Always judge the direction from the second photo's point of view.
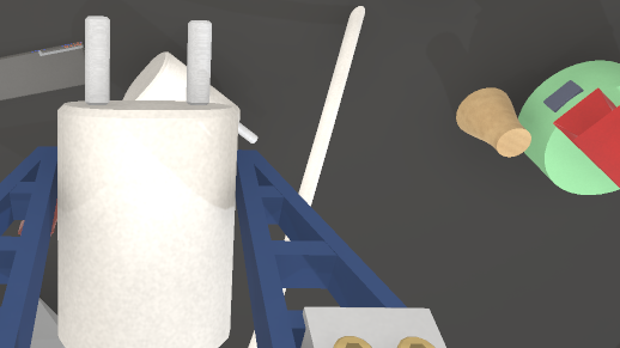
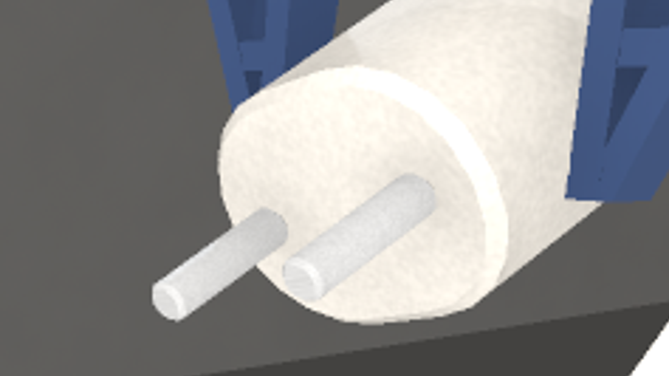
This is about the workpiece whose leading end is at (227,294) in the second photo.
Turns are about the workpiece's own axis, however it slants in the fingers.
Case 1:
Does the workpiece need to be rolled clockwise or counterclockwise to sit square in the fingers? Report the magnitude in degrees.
clockwise, 15 degrees

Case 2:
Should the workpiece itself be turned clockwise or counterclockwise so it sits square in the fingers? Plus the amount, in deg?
clockwise, 15 degrees
